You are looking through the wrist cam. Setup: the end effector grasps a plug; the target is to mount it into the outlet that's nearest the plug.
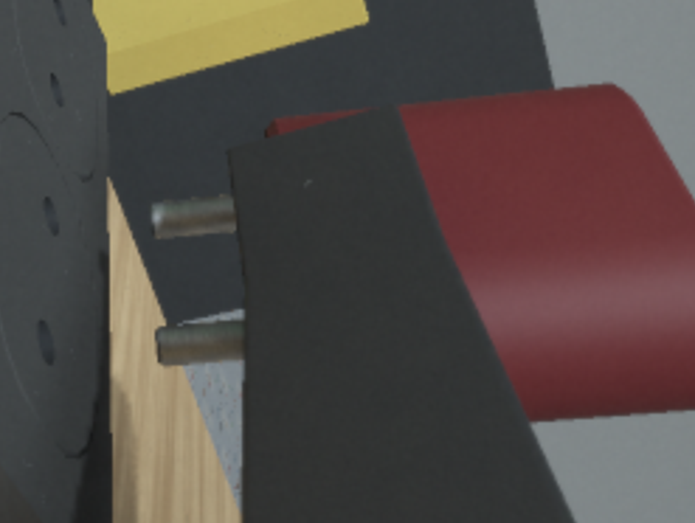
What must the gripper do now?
Swing the plug's tail end 8° up in the image and 9° toward the camera, pivoting on its tip. Shift the plug 3 mm up in the image and 4 mm toward the camera. Then slide it straight in.
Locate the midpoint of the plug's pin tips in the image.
(153, 280)
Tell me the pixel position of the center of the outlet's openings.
(48, 275)
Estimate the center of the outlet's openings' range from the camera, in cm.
13.3 cm
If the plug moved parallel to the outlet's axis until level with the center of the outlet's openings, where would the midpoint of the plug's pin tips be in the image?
(66, 301)
